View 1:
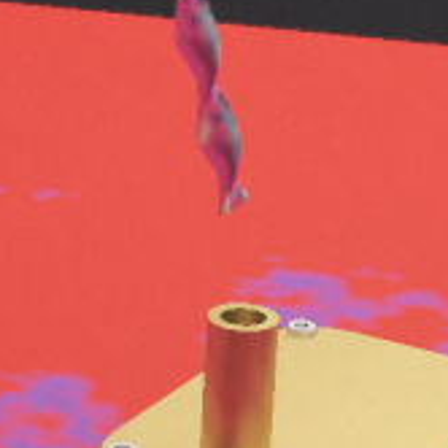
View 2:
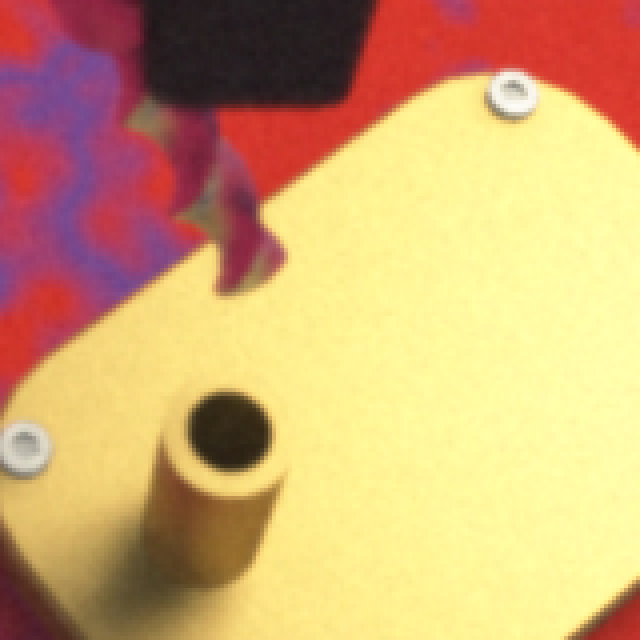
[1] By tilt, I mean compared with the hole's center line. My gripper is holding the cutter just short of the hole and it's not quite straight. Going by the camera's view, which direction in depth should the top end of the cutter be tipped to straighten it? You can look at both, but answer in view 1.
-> Away from the camera

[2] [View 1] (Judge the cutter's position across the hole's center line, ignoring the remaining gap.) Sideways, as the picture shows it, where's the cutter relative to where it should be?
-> Too far left

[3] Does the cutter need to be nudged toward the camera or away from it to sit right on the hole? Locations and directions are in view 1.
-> Toward it

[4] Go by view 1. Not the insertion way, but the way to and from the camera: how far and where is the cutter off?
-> 5.2 mm too far from the camera

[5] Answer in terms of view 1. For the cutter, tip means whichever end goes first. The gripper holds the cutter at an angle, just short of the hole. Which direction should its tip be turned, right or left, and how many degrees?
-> Left, 13.4 degrees

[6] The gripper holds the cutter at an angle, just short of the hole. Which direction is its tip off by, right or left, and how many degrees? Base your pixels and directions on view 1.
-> Right, 13.4 degrees

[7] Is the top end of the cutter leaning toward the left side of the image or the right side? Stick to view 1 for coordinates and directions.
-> Left side
